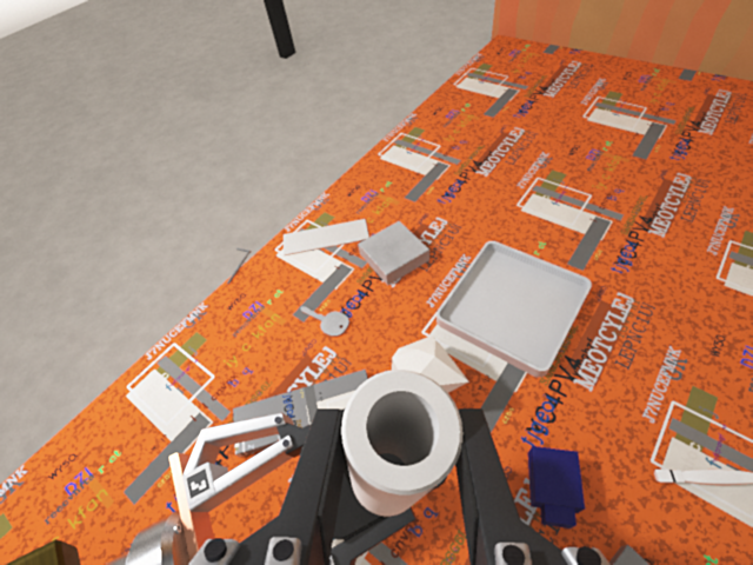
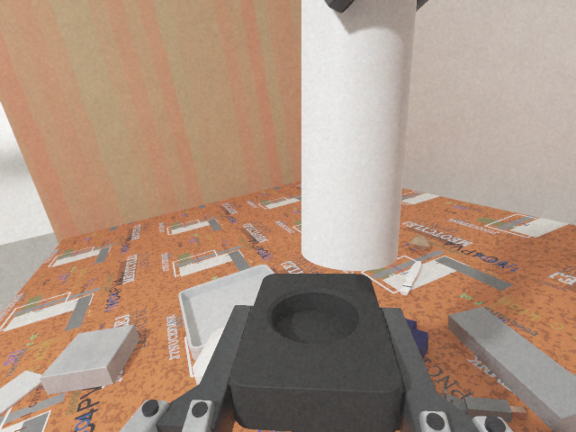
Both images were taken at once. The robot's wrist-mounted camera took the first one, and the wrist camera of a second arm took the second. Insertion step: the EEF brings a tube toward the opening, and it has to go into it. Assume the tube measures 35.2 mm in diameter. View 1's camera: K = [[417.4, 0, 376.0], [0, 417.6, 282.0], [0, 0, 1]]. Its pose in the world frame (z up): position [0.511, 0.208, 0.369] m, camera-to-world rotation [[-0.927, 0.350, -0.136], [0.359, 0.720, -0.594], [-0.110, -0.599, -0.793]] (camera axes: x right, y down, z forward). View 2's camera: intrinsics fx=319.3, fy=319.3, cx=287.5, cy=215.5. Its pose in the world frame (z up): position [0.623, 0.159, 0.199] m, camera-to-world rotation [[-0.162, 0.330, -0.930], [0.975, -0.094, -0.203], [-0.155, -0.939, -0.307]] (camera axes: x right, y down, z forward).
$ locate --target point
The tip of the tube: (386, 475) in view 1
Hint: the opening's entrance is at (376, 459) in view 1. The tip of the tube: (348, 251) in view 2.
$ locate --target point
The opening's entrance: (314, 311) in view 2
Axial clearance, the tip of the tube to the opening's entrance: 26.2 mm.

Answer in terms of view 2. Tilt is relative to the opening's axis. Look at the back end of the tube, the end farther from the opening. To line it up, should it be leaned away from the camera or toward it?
Toward it
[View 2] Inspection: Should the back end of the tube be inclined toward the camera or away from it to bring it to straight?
The back end should be inclined 3.0° toward the camera.
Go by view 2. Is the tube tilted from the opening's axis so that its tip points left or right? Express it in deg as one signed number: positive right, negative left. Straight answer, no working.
-1.5
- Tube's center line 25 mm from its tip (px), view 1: (389, 467)
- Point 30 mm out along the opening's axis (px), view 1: (374, 449)
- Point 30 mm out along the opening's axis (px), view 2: (312, 242)
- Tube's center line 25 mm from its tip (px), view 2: (350, 186)
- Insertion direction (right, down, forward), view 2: [0.04, 0.96, 0.29]
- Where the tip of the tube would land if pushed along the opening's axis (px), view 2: (347, 312)
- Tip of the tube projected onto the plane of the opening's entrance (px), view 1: (387, 482)
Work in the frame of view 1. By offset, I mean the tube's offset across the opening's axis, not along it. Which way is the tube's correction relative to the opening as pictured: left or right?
Left
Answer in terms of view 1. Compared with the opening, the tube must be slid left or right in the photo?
Left
